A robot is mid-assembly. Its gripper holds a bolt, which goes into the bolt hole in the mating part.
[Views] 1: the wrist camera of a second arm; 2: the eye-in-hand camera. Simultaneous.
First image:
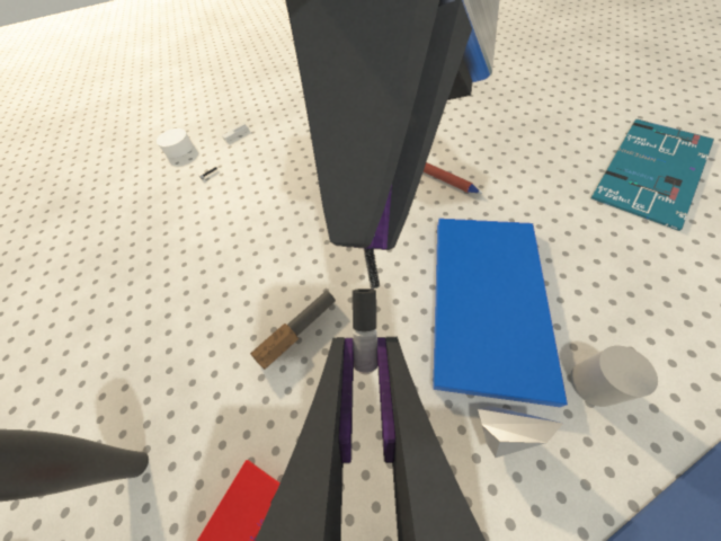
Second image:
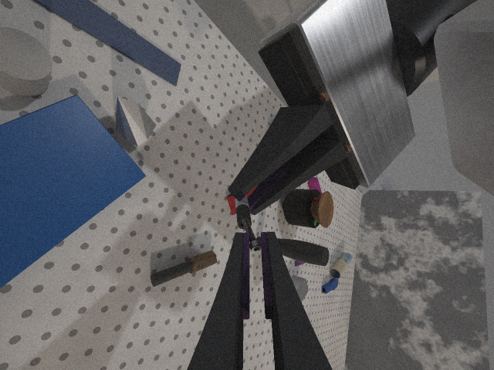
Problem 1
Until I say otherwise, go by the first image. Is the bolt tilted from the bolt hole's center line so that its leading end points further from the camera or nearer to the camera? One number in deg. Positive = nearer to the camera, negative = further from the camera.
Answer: -7
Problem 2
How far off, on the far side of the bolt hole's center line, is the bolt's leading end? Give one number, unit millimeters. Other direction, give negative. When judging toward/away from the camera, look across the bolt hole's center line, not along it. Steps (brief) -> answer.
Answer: The first image: leading end at (375, 287), bolt hole at (364, 290)
The second image: leading end at (244, 220), bolt hole at (244, 224)
Let g be the gap along the axis, d the offset away from the first image's camera, and s the offset to the right in the first image
s ≈ 3.1 mm
In the first image it looks 0.9 mm out along the axis: 0.98 g + 0.2 d = 0.9
In the second image it looks 0.2 mm across the axis (right is positive): -0.88 d - 0.48 s = 0.2
Solving: g = 1.3 mm, d = -1.9 mm
=> -1.9
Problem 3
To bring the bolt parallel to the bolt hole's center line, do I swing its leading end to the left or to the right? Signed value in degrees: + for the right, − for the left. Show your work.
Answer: Leading end at (375, 287)
10 mm back along its center line: (368, 251)
If it were straight, that would be at (374, 250)
The difference has a component of 5.9 px to the left
At about 3.73 px/mm, that's 5.9 / 3.73 = 1.6 mm
Its tail end leans asin(1.6 / 10) = 9° that way, so its leading end points to the right
=> -9
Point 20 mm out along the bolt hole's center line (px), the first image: (362, 218)
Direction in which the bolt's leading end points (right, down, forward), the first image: [0.18, 0.95, 0.26]
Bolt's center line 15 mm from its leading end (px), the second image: (255, 245)
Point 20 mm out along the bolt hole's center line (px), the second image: (249, 258)
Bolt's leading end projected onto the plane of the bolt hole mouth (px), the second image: (244, 218)
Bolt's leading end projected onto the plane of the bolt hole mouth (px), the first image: (375, 292)
